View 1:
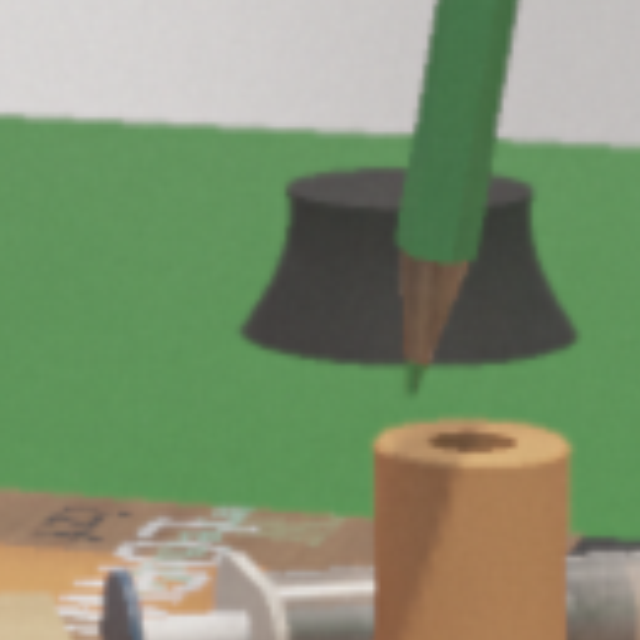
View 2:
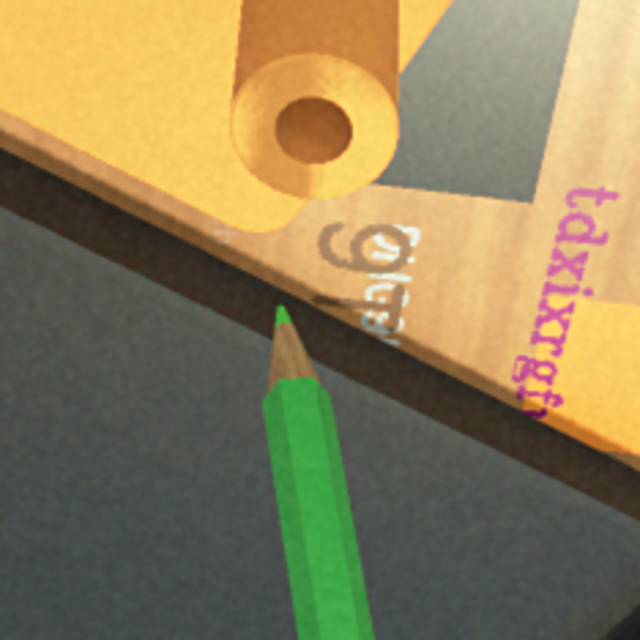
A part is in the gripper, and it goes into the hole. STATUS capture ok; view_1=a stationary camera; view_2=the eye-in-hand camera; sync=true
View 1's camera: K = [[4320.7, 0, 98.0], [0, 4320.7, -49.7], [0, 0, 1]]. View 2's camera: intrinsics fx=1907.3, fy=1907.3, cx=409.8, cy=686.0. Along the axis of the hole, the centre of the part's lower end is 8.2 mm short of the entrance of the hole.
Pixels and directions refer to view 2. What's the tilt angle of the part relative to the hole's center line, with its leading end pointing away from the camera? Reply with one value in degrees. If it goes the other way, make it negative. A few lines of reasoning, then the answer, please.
Leading end at (280, 308)
30 mm back along its center line: (315, 511)
If it were straight, that would be at (268, 495)
The difference has a component of 16.9 px away from the camera
At about 6.84 px/mm, that's 16.9 / 6.84 = 2.5 mm
Its back end leans asin(2.5 / 30) = 5° that way, so its leading end points towards the camera
Answer: -5
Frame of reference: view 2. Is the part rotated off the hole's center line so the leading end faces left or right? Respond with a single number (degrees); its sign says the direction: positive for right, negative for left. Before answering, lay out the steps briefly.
Leading end at (280, 308)
30 mm back along its center line: (315, 511)
If it were straight, that would be at (268, 495)
The difference has a component of 47.9 px right
At about 9.65 px/mm, that's 47.9 / 9.65 = 5.0 mm
Its back end leans asin(5.0 / 30) = 10° that way, so its leading end points left
Answer: -10
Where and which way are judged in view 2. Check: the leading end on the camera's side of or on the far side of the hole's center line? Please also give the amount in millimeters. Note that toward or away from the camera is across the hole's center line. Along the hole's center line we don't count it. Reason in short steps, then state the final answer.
View 2: leading end at (280, 308), hole at (313, 131)
View 1: leading end at (411, 395), hole at (471, 442)
Let g be the gap along the axis, d the offset away from view 2's camera, and s the offset to the right in view 2
s ≈ -2.4 mm
In view 2 it looks 19.5 mm out along the axis: 0.56 g + 0.83 d + 0.01 s = 19.5
In view 1 it looks 4.1 mm out along the axis: 0.97 g - 0.22 d - 0.04 s = 4.1
Solving: g = 8.2 mm, d = 18.0 mm
Answer: Far side, 18.0 mm
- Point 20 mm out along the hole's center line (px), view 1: (474, 234)
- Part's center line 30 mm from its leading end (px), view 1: (464, 81)
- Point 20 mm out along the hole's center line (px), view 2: (307, 245)
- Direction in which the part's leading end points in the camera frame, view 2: [-0.16, -0.82, 0.55]
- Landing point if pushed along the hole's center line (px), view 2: (283, 262)
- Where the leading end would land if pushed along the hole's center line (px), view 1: (410, 483)
